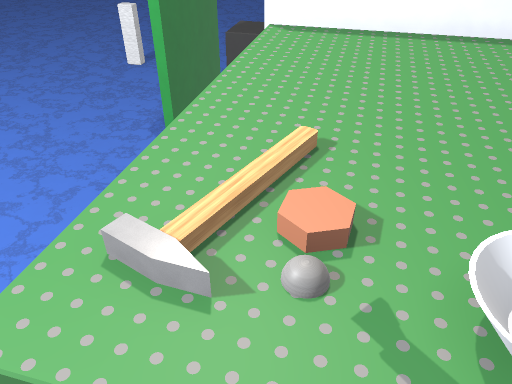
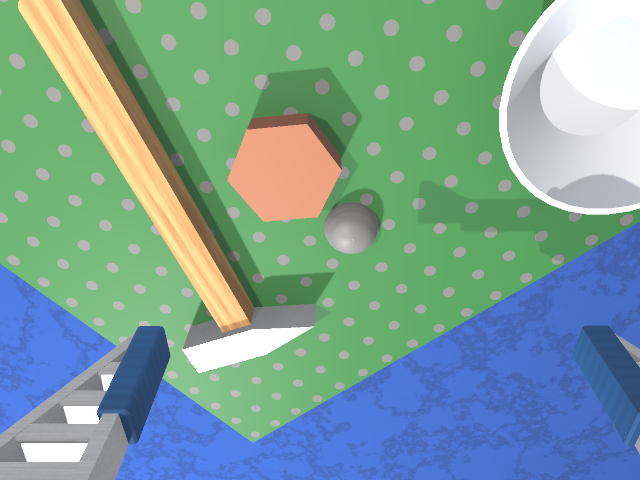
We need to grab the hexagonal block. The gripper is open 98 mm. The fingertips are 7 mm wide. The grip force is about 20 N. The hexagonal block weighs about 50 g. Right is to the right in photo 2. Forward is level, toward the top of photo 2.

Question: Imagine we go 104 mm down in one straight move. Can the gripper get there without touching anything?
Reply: Yes.
